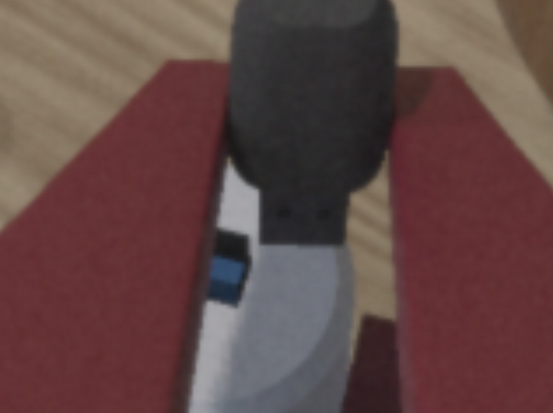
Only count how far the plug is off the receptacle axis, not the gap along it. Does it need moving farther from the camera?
Yes.
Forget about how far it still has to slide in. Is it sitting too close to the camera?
Yes
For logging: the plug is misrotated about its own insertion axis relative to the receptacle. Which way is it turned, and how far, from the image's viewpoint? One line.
counterclockwise 12.9 degrees
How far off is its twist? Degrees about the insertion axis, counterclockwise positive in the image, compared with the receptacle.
+12.9
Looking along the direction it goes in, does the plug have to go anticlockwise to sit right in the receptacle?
No
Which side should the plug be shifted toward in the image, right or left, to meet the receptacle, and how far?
Left, 9.0 mm
